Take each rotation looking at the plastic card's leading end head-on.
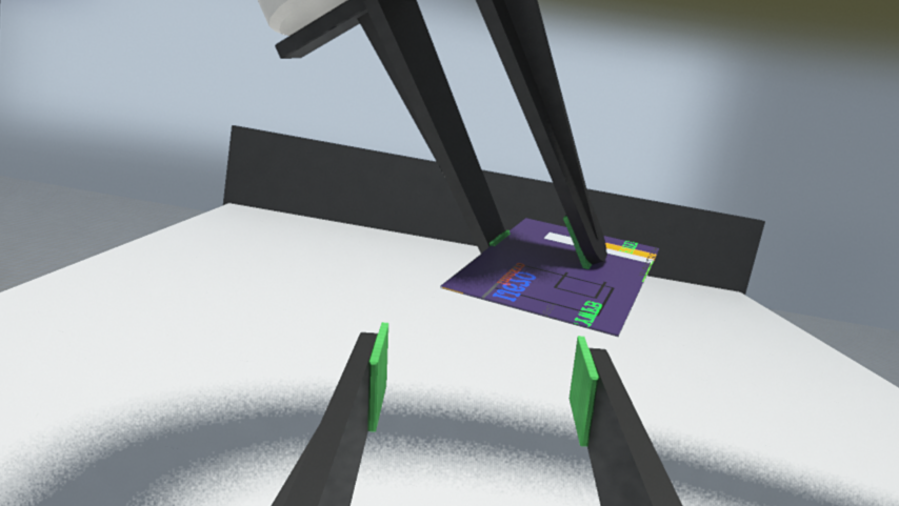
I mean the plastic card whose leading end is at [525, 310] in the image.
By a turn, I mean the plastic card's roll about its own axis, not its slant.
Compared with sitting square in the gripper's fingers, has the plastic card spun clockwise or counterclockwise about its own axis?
clockwise
